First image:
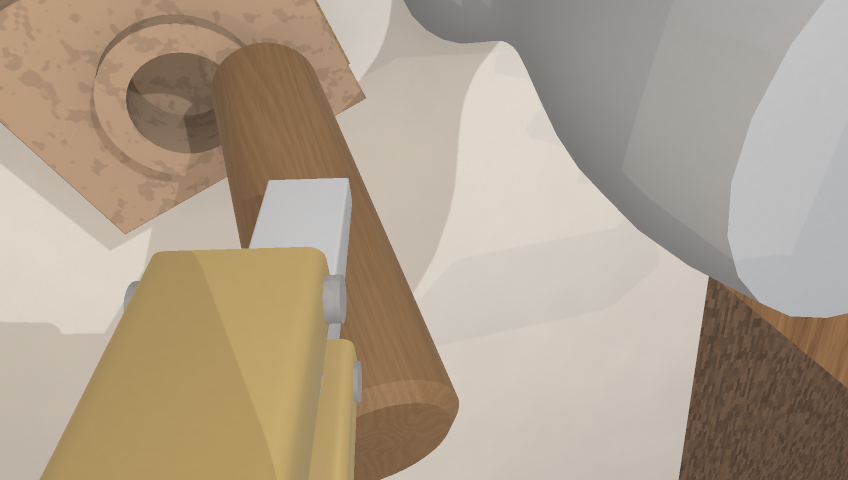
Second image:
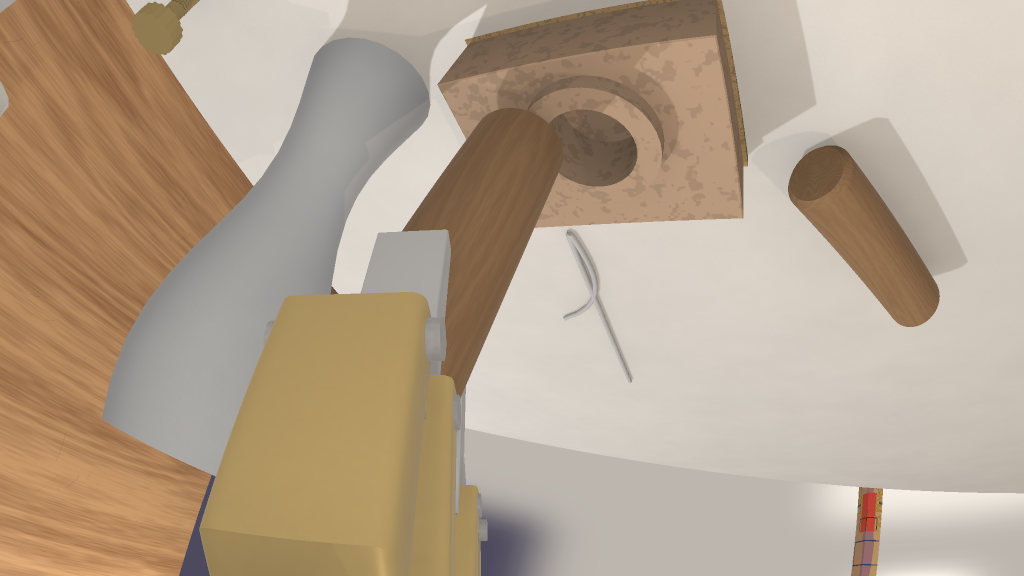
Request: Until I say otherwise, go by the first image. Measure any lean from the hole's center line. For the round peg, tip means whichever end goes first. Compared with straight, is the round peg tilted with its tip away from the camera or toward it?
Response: It's tilted with its tip toward the camera.

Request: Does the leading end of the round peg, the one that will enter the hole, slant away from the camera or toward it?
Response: toward

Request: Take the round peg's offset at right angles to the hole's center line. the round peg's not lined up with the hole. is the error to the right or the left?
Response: to the right

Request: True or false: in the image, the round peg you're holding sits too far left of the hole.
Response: False

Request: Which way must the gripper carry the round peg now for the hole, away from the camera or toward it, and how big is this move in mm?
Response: Away from the camera, 3 mm.

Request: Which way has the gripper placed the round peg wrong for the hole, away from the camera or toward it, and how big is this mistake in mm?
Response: Toward the camera, 3 mm.
